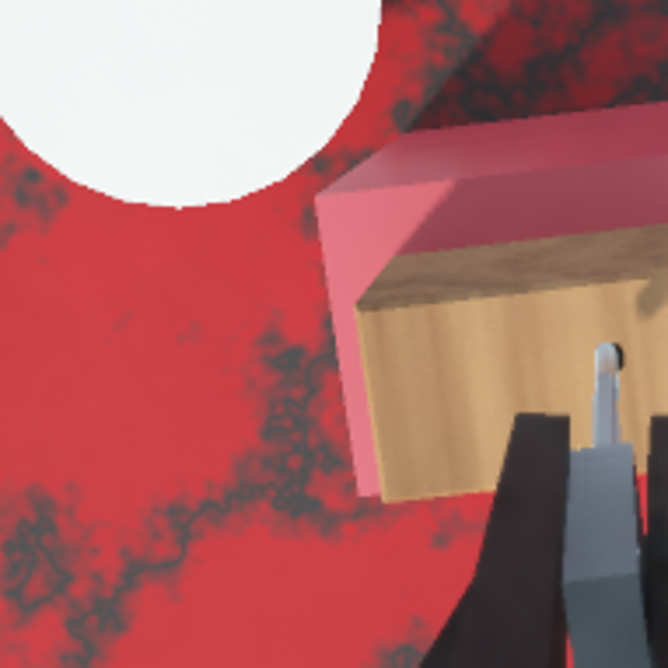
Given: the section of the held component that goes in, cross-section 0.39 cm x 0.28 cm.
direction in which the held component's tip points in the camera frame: [0.00, -0.13, 0.99]
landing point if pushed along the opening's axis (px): (606, 349)
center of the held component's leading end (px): (606, 357)
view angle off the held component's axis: 14 deg

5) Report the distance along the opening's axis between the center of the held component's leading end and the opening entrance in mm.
Unclear when looking along the axis: probably 0 to 18 mm. A side view would help.

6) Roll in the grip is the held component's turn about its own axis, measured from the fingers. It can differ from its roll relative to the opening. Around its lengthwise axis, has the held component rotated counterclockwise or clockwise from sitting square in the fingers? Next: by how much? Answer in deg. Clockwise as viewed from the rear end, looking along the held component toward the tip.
Can't tell exactly from this view: somewhere between 7 deg clockwise and 22 deg counterclockwise. A closer look or another angle would help.
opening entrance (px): (612, 357)
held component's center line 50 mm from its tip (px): (607, 490)

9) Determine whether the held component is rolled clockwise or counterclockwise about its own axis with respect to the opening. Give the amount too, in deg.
Can't tell exactly from this view: somewhere between 12 deg clockwise and 17 deg counterclockwise. I'd look again from closer, or from another side.
